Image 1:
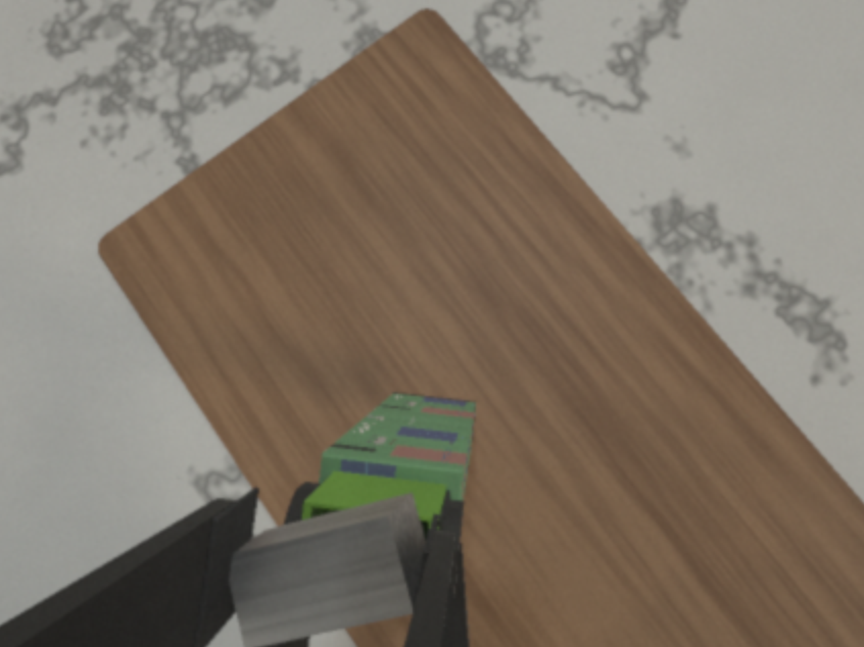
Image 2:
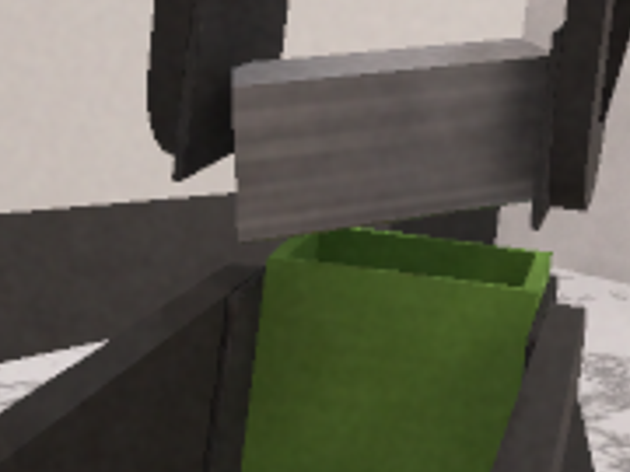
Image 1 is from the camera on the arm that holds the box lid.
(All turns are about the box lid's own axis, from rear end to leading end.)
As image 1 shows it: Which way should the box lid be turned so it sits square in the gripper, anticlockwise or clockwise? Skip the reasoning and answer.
Clockwise
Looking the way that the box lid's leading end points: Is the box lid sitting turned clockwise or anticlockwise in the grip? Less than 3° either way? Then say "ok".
Anticlockwise
